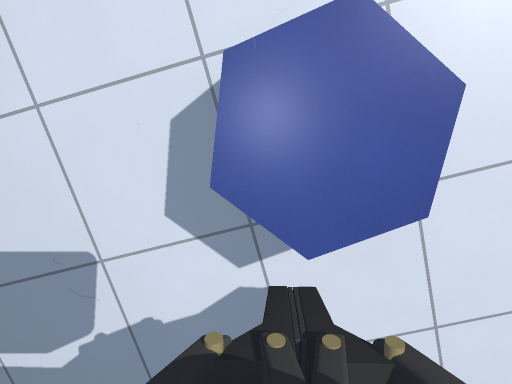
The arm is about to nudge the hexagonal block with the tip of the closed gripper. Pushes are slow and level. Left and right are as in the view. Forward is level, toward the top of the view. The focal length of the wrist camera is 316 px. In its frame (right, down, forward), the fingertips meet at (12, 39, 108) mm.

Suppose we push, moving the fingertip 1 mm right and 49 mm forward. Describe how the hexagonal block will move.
It slides, and turns clockwise by about 10° (seen from above).

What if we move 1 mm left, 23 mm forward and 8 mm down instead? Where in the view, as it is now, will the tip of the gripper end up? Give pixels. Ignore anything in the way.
(288, 234)
